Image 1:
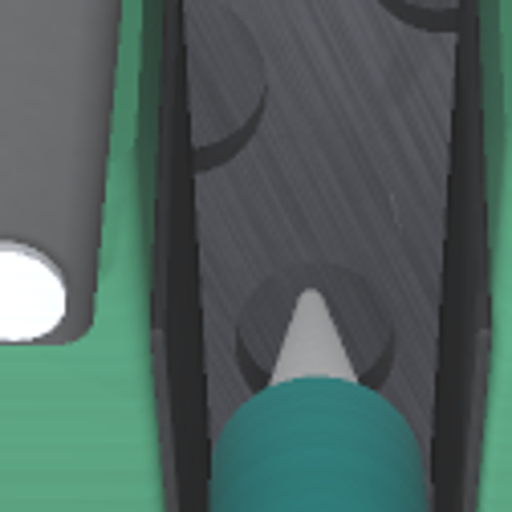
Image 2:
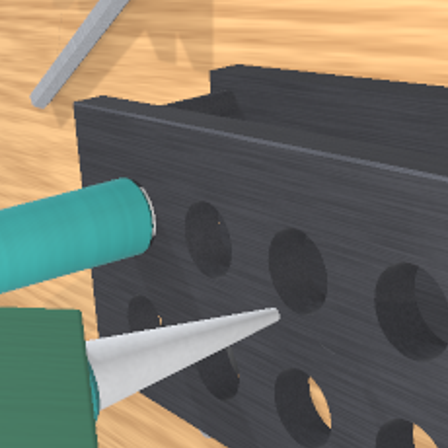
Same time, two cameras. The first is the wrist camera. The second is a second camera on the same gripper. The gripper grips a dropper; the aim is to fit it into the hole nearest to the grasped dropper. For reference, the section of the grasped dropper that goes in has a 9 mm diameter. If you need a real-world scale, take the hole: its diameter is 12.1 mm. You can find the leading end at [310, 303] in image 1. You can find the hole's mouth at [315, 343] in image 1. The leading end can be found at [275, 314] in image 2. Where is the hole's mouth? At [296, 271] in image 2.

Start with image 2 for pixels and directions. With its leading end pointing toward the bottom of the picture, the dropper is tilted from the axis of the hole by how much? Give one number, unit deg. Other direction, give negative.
-1
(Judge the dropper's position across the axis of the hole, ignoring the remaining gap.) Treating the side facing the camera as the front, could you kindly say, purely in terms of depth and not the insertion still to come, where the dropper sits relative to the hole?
In front of it
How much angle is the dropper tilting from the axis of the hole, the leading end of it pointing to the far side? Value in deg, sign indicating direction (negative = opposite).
-1
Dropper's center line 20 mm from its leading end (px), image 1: [314, 416]
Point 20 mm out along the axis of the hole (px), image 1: [315, 453]
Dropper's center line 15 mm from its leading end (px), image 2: [175, 347]
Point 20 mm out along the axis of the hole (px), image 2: [169, 311]
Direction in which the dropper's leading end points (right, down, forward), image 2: [0.91, -0.28, 0.30]
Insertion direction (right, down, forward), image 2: [0.91, -0.27, 0.31]
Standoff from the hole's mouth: 7.8 mm
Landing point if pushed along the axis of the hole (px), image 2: [324, 298]
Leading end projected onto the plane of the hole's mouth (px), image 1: [311, 264]
